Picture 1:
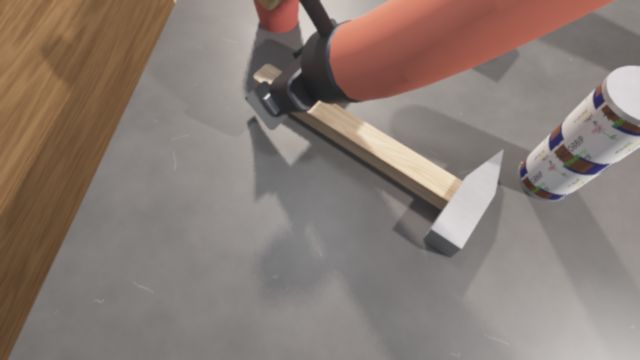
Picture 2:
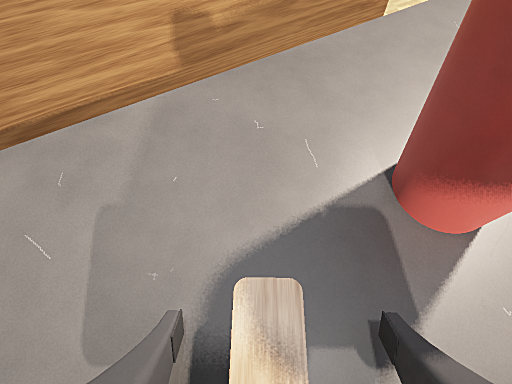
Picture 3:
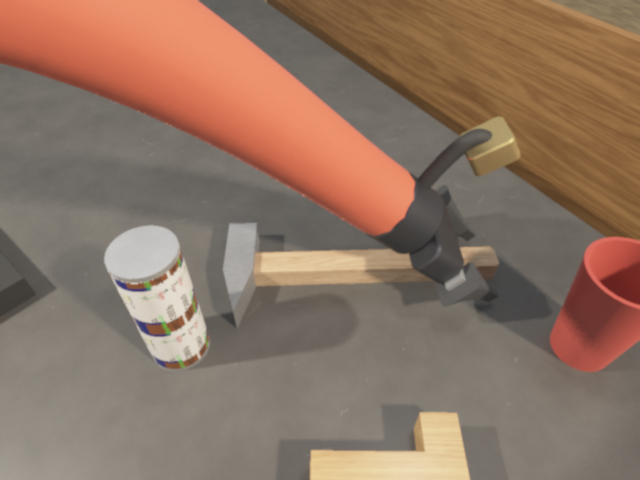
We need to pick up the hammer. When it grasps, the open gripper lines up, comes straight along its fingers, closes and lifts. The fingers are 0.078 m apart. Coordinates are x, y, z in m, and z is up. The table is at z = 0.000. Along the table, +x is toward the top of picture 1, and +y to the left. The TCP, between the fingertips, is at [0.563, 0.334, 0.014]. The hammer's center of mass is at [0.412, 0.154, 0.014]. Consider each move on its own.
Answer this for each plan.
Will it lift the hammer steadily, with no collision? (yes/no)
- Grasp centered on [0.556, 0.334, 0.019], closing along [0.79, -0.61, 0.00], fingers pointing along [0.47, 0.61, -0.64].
no
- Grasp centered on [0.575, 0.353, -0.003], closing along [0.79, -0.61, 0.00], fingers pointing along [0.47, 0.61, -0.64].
no
